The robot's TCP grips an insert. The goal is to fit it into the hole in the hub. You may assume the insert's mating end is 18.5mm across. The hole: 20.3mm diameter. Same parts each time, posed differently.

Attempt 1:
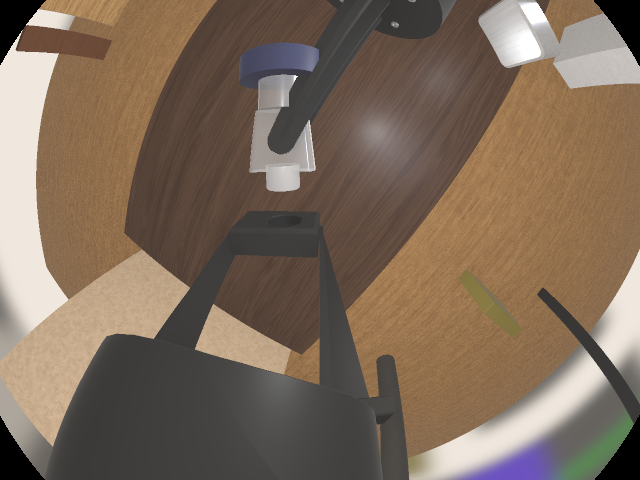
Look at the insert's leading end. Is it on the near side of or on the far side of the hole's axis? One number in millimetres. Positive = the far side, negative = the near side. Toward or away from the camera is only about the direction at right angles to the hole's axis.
0.0

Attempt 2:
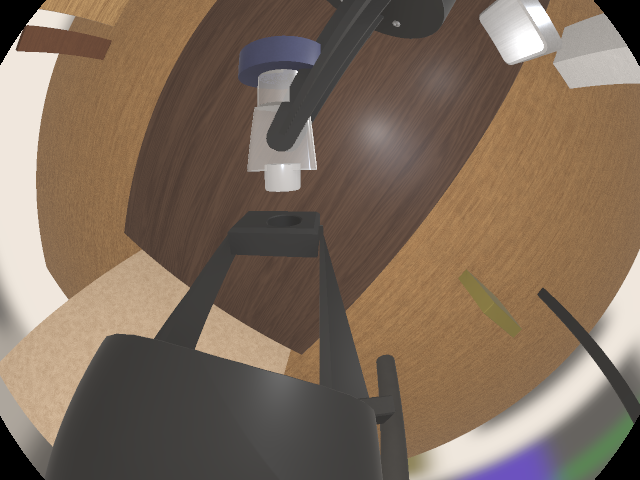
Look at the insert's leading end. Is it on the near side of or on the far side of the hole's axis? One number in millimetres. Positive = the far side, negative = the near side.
-7.5
